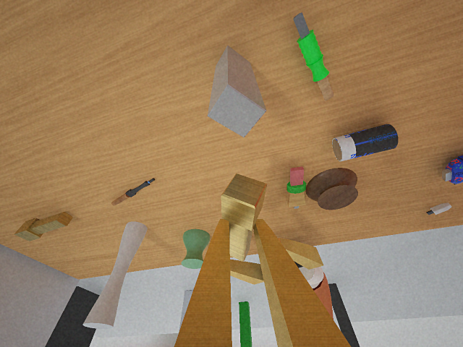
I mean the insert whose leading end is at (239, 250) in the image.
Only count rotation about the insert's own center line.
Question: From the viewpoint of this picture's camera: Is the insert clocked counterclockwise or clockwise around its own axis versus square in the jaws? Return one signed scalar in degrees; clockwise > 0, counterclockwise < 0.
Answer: 26.5
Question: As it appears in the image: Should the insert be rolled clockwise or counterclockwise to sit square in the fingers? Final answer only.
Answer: Counterclockwise
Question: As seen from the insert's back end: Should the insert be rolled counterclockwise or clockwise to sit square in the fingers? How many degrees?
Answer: Counterclockwise, 26.5°
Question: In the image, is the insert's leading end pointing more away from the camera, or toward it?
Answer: Away
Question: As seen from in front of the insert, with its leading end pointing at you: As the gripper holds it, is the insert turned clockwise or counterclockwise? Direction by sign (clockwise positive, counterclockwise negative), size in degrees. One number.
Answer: -26.5
